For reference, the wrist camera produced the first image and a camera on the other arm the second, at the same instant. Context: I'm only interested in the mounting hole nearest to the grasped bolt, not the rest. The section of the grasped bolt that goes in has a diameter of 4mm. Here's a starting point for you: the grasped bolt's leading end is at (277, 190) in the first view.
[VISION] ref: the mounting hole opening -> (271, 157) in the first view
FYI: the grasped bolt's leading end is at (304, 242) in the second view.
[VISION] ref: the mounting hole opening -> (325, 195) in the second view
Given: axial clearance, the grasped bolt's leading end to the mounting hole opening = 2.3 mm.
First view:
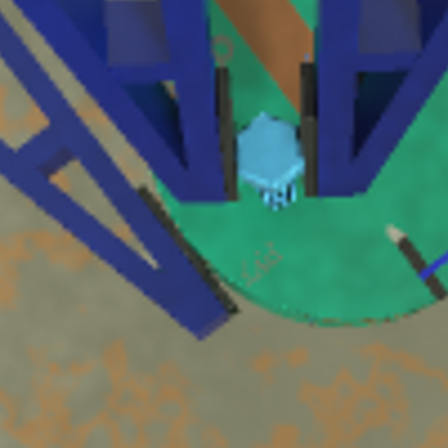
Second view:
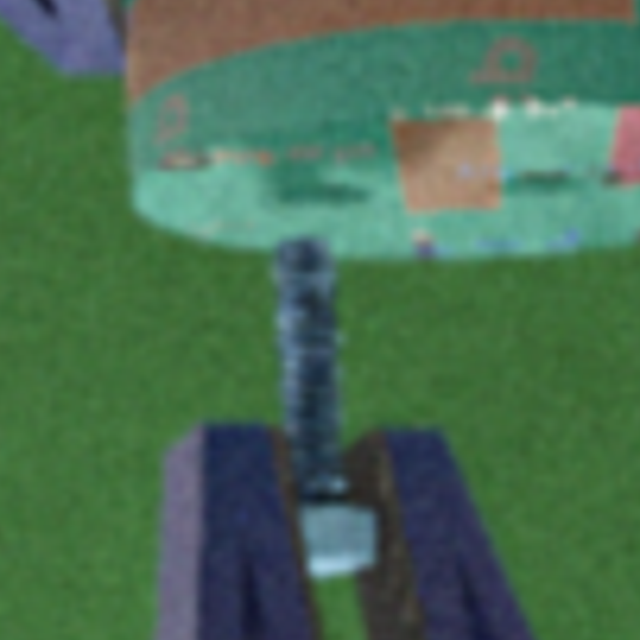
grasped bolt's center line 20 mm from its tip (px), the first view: (269, 153)
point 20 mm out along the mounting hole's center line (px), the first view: (270, 130)
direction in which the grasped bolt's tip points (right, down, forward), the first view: [0.02, -0.04, 1.00]
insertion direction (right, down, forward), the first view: [-0.02, -0.11, 0.99]
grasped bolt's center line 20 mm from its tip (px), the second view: (319, 541)
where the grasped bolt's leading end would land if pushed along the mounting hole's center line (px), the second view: (302, 207)
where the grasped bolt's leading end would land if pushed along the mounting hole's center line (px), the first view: (277, 193)

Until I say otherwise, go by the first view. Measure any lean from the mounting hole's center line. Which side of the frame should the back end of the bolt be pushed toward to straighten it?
Right

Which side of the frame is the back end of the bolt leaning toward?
Left

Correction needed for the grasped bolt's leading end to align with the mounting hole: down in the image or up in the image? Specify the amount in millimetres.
up, 4 mm

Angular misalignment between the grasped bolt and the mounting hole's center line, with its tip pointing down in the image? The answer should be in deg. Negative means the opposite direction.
+4
